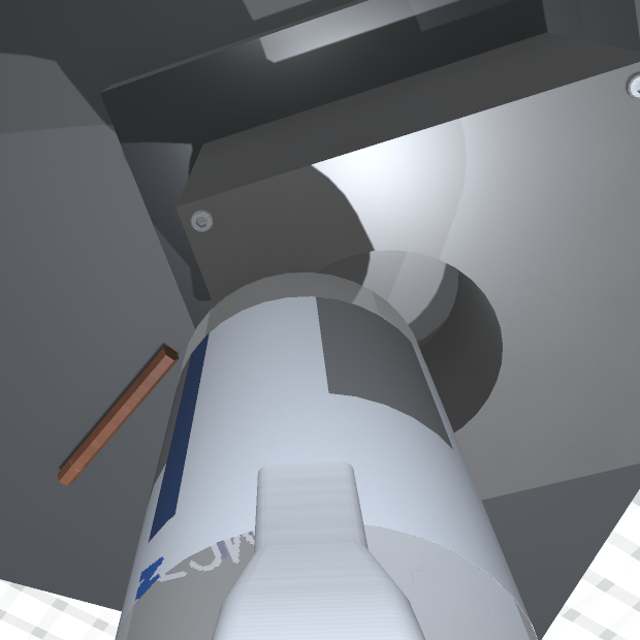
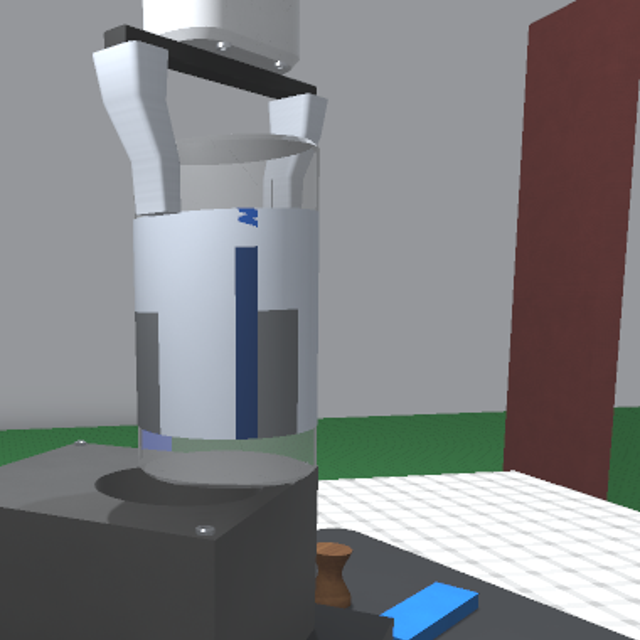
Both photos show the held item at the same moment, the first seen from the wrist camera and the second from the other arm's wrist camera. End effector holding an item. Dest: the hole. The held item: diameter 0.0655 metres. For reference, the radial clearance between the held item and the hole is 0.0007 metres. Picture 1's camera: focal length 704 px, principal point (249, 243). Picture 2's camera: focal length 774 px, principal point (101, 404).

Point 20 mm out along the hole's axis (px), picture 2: (178, 434)
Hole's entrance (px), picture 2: (178, 483)
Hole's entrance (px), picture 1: (383, 359)
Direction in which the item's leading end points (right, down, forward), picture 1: [0.03, -0.34, 0.94]
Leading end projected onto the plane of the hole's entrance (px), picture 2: (226, 493)
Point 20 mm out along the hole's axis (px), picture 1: (394, 398)

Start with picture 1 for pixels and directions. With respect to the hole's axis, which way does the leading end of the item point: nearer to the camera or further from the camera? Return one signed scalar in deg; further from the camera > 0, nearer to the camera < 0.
1
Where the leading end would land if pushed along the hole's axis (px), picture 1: (300, 361)

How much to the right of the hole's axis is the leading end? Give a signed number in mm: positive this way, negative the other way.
-23

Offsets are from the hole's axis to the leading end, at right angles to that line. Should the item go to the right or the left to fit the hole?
It should go to the right.
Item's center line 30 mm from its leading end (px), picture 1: (306, 447)
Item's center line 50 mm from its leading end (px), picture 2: (225, 334)
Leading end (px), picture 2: (226, 467)
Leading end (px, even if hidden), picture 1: (301, 380)

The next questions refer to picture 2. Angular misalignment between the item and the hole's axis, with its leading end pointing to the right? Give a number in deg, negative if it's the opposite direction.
1
